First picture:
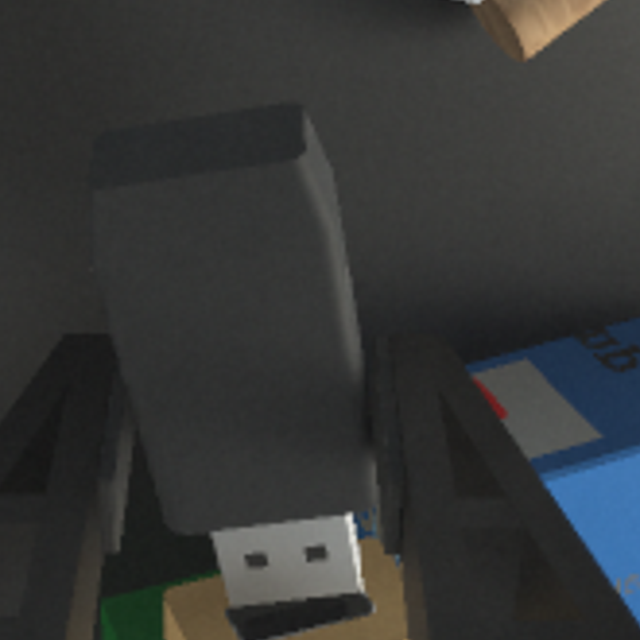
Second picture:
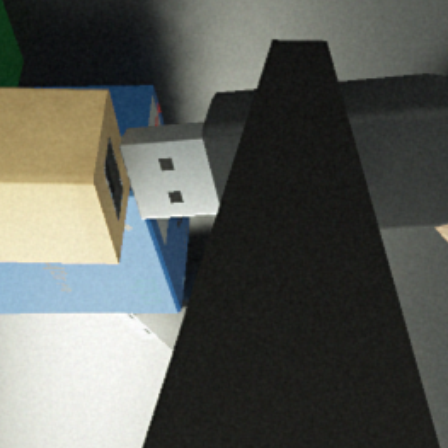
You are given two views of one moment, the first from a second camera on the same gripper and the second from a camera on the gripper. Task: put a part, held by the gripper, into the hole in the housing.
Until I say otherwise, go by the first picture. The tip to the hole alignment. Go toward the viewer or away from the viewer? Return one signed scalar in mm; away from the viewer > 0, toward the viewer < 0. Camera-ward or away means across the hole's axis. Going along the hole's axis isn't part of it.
-0.9
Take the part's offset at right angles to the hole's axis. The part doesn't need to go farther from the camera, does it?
No, it doesn't.
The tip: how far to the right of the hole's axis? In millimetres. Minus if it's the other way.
-0.4
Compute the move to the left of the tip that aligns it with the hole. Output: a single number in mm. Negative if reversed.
-0.4
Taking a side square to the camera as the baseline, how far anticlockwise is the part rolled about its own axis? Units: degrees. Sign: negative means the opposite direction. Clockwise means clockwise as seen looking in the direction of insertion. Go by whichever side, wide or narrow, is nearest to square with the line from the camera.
-8
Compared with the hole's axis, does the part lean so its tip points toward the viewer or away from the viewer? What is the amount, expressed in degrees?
Away, 5°
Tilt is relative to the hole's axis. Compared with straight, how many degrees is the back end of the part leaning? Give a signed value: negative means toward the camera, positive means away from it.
-5°
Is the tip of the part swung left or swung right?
It's swung right.
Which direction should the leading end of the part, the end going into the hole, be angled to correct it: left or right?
left
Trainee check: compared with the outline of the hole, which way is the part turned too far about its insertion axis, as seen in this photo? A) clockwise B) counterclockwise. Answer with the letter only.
A
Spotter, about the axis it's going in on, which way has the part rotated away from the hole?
Clockwise
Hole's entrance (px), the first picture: (300, 610)
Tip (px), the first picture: (295, 583)
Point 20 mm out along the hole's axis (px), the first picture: (303, 432)
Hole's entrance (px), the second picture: (113, 180)
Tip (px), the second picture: (133, 174)
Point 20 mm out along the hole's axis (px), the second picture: (263, 182)
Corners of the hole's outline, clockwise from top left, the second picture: (109, 137), (122, 189), (118, 220), (104, 169)
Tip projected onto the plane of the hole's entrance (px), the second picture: (114, 173)
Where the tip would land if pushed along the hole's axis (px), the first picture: (295, 604)
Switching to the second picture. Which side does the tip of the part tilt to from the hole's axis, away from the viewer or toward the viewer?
Away
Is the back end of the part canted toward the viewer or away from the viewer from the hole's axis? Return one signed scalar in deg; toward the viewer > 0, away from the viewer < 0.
+10
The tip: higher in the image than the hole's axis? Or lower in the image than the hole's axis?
Higher
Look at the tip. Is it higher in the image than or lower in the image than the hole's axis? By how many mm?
Higher, 0.8 mm
